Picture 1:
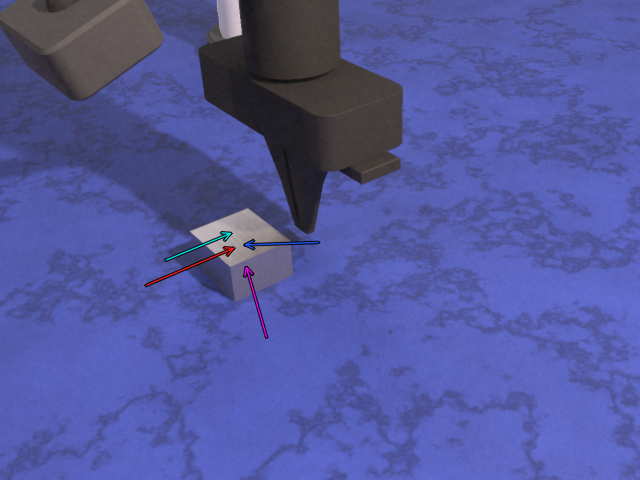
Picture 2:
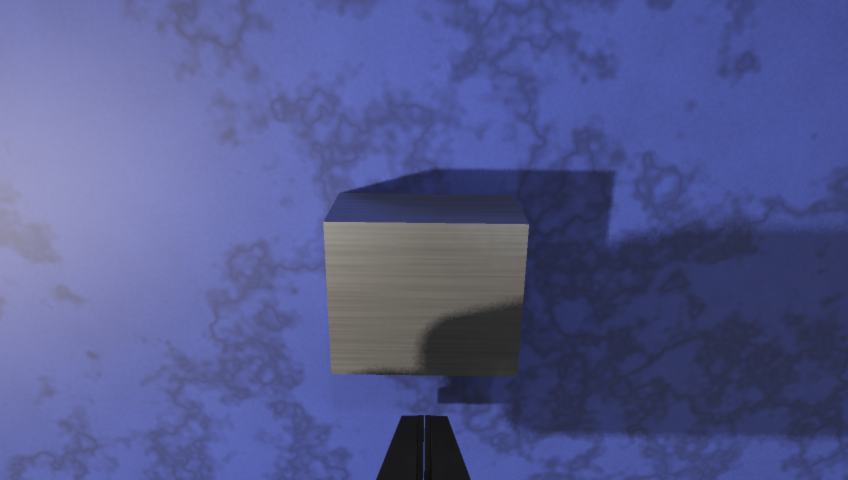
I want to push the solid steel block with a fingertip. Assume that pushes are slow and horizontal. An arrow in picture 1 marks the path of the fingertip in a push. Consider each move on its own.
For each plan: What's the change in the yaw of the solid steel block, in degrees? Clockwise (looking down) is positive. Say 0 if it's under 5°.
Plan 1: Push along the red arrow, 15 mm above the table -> 0
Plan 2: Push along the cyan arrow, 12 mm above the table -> 37
